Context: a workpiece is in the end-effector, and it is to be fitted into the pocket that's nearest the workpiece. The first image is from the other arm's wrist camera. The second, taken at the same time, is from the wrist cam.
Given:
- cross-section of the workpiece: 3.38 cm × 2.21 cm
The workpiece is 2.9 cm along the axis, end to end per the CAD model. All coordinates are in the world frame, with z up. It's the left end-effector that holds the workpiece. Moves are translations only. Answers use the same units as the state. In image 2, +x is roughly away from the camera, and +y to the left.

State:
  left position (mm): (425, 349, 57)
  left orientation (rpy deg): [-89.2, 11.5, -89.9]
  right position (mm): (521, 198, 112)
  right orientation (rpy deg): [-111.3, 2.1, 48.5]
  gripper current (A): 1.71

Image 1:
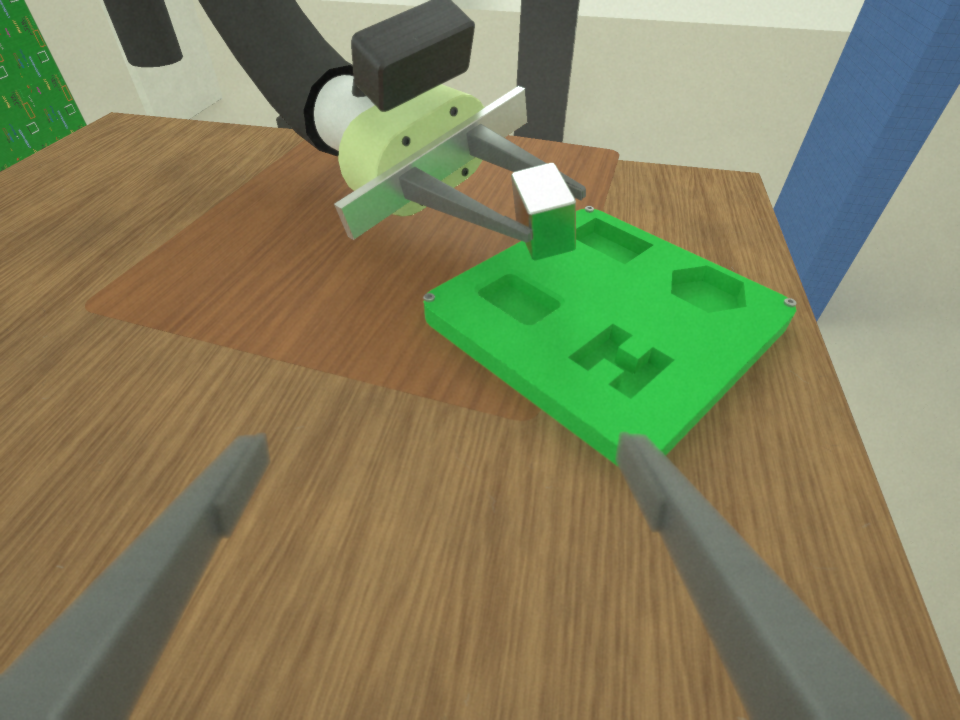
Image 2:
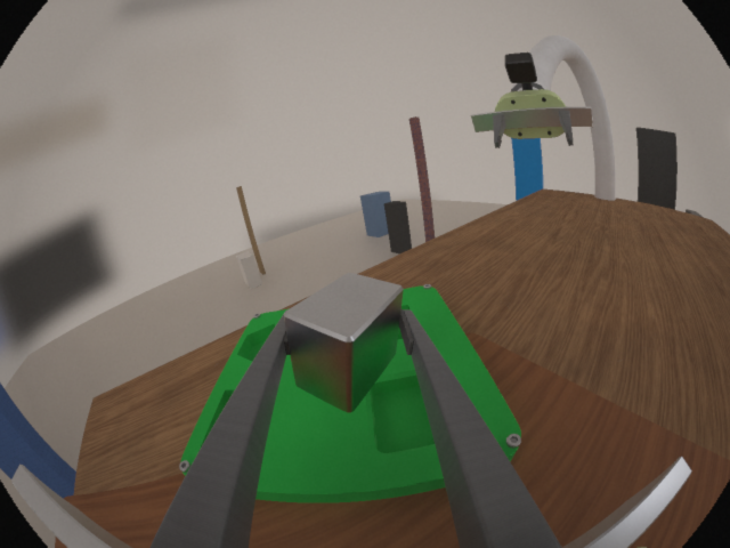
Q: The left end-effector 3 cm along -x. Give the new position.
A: (395, 349, 57)
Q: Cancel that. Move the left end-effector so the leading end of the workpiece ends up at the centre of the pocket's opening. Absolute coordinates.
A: (426, 332, 29)
